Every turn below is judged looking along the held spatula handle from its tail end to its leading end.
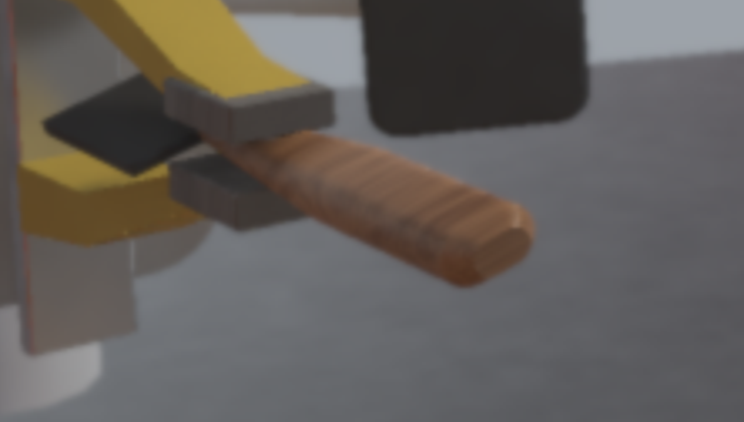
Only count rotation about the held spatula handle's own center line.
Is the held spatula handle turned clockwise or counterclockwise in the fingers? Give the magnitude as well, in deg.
17.8° clockwise
